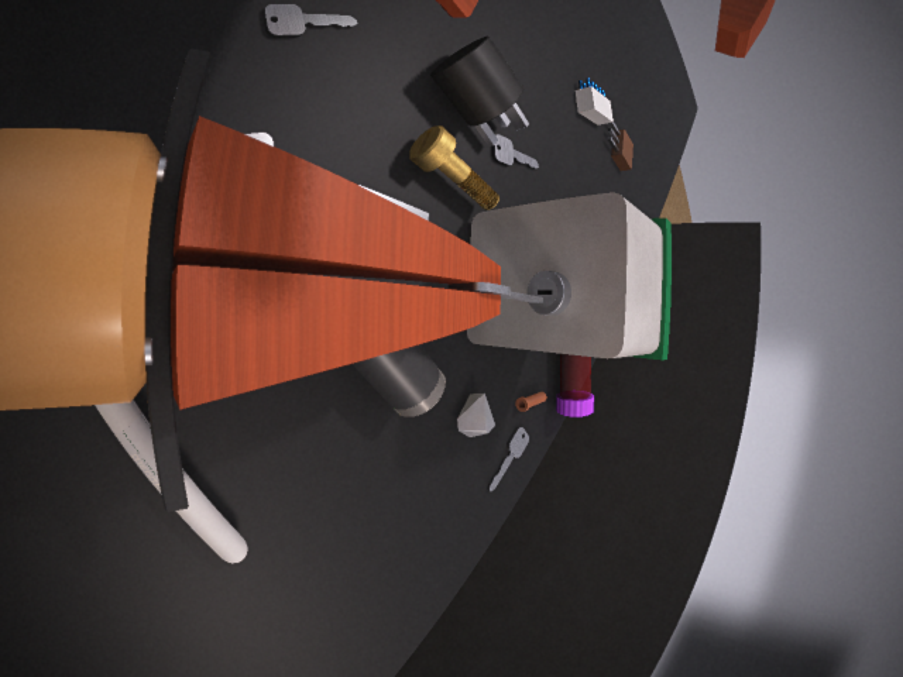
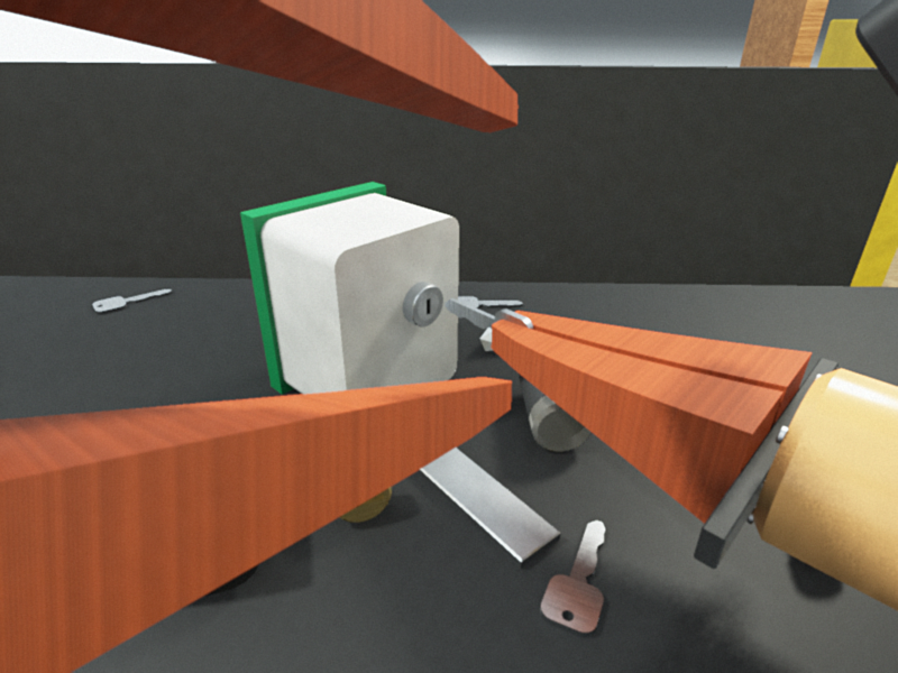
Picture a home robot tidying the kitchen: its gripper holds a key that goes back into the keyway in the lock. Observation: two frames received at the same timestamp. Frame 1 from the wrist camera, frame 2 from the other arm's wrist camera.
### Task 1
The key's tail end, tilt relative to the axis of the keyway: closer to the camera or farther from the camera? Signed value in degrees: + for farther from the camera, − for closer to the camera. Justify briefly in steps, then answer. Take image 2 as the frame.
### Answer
If it were straight, the key would be seen about 51° from end-on
It's seen about 50° from end-on
Its tail end leans 51 - 50 = 1° closer to the camera, so its tip points farther from the camera
=> -1
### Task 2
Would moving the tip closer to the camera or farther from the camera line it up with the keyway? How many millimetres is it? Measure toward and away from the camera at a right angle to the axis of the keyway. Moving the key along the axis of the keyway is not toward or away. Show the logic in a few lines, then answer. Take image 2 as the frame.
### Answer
Image 2: tip at (446, 303), keyway at (428, 306)
Image 1: tip at (539, 300), keyway at (544, 292)
Let g be the gap along the axis, d the offset away from image 2's camera, and s the offset downward in image 2
s ≈ -4.6 mm
In image 2 it looks 7.2 mm out along the axis: 0.77 g + 0.64 d + 0.01 s = 7.2
In image 1 it looks 3.9 mm across the axis (down is positive): 0.89 d - 0.46 s = 3.9
Solving: g = 7.7 mm, d = 2.0 mm
=> Closer, 2.0 mm
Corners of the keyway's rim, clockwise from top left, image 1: (537, 289), (552, 289), (552, 295), (537, 294)
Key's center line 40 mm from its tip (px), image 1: (479, 290)
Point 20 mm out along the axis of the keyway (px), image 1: (518, 288)
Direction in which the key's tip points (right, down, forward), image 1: [0.71, 0.01, 0.71]
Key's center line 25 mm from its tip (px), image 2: (486, 322)
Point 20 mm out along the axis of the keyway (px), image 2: (459, 320)
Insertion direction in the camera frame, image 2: [-0.72, -0.34, 0.60]
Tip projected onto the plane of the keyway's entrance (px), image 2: (435, 298)
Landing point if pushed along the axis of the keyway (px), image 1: (549, 301)
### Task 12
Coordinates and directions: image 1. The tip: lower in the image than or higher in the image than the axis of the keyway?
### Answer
Lower
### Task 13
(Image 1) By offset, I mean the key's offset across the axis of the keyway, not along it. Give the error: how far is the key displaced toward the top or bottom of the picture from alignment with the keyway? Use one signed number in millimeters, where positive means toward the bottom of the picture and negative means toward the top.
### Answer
+4.0 mm
